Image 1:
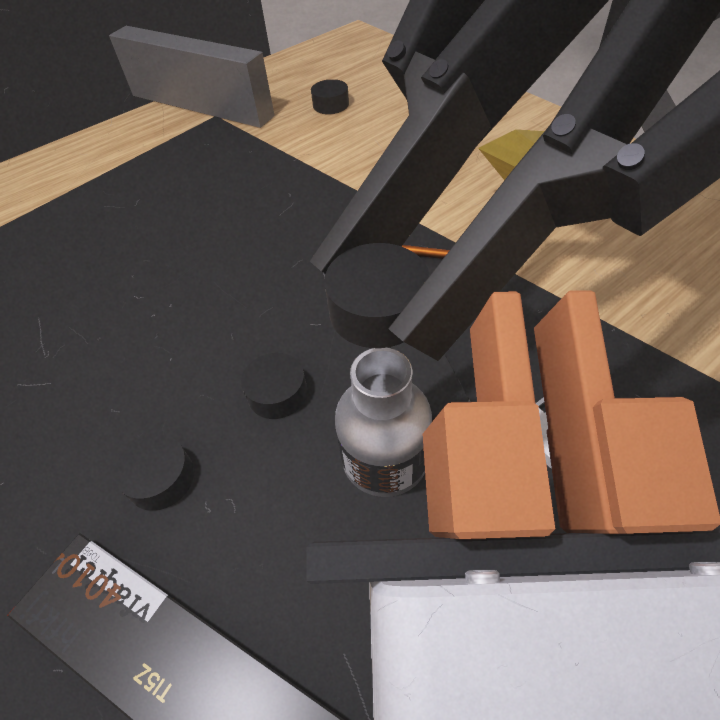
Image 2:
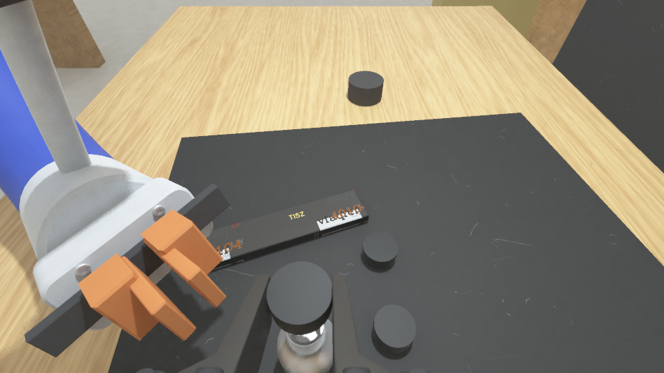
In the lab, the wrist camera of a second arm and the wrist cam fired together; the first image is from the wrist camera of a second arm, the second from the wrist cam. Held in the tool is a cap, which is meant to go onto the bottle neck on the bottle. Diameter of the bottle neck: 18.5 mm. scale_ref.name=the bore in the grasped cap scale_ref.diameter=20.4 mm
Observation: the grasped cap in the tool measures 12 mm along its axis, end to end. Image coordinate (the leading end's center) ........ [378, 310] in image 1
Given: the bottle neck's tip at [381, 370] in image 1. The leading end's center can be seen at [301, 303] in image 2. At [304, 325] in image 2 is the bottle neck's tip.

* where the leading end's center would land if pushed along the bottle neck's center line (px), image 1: [381, 370]
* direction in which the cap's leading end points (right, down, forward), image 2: [0.00, 0.68, 0.73]
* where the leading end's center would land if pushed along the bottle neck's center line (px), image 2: [305, 325]
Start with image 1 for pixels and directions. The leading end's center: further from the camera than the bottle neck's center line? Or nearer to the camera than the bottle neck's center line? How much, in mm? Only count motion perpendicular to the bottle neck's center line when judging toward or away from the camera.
0 mm
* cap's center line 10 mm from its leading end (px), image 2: [300, 292]
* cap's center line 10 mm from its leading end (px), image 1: [377, 282]
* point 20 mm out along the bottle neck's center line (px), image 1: [379, 326]
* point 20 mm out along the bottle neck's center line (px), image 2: [302, 308]
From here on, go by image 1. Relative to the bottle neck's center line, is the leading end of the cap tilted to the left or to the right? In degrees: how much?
0°
